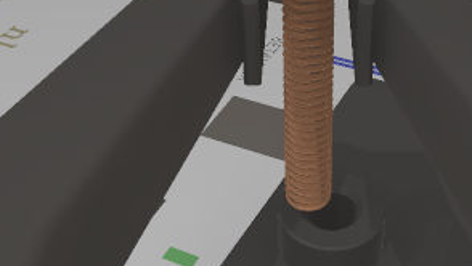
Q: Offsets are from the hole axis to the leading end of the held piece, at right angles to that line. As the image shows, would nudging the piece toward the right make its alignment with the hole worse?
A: No
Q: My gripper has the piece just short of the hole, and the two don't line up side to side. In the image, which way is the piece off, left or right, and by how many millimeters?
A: Left, 4.1 mm
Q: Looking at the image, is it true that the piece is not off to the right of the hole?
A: Yes
